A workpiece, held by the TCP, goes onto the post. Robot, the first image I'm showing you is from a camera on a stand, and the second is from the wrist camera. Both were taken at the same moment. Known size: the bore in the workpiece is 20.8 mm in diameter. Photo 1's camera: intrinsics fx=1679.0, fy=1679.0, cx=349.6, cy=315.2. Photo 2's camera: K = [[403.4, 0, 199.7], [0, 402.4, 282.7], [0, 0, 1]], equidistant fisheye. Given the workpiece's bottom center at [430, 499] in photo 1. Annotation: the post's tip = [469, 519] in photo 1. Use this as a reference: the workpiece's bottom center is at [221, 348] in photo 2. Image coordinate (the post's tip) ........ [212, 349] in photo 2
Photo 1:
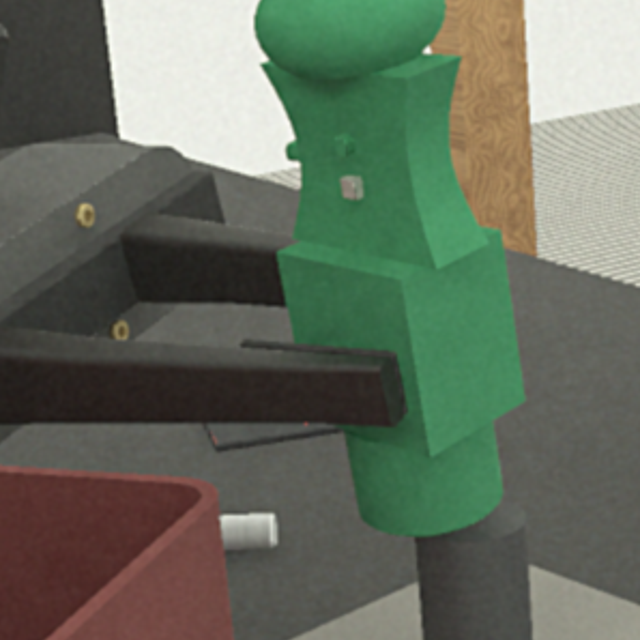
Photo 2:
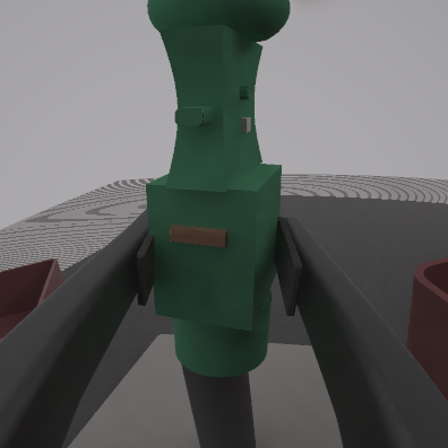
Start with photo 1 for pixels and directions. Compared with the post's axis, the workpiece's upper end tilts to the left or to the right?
Left

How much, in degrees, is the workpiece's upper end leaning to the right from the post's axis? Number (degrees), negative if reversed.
-5

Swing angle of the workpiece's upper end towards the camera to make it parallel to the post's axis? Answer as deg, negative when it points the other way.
-6

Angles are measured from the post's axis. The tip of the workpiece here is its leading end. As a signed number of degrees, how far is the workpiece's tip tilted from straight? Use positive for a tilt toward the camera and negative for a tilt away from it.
-6°

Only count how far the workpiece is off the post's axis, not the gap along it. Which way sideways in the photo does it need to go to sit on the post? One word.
right

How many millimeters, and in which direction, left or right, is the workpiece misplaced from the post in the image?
6.9 mm, left
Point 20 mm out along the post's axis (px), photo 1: [463, 415]
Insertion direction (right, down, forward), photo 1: [0.08, 0.96, 0.27]
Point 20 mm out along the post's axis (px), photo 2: [202, 292]
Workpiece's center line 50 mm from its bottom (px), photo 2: [221, 174]
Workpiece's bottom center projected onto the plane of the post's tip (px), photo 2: [223, 360]
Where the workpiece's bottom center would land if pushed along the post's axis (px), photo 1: [432, 521]
